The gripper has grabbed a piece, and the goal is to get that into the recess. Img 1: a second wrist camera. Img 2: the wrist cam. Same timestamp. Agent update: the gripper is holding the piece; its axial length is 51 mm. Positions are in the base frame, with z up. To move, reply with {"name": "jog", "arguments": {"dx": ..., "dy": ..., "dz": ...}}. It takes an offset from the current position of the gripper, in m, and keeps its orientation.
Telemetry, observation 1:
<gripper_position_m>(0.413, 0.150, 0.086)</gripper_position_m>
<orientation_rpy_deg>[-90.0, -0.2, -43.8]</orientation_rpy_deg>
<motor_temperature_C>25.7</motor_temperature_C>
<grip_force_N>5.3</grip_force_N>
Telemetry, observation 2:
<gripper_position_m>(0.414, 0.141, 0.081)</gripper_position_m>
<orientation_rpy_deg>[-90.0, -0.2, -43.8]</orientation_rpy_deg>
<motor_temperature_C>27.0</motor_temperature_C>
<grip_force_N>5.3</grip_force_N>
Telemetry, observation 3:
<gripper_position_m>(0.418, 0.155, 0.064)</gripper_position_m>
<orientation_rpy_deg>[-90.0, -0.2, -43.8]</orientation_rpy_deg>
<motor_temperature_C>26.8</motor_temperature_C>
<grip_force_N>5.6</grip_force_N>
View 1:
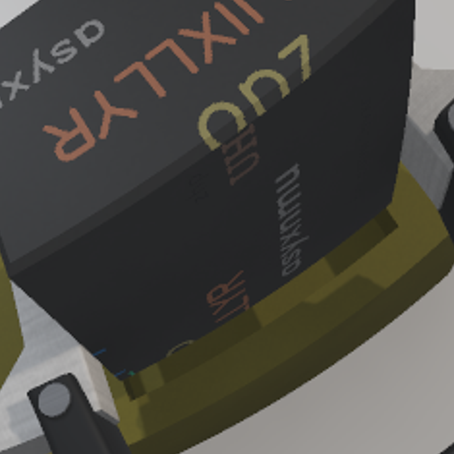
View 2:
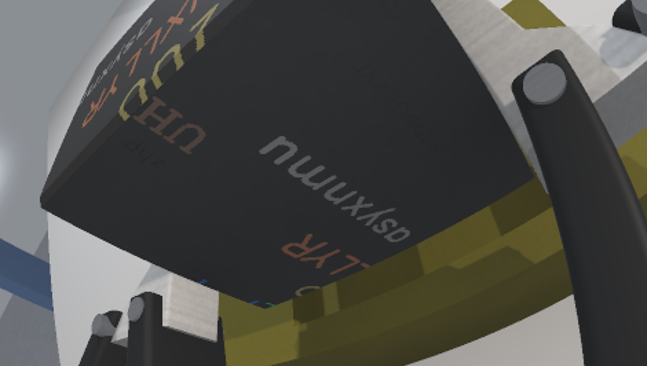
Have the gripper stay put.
{"name": "jog", "arguments": {"dx": 0.000, "dy": 0.000, "dz": 0.000}}

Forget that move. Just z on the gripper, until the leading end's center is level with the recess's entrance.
{"name": "jog", "arguments": {"dx": 0.000, "dy": 0.000, "dz": -0.009}}
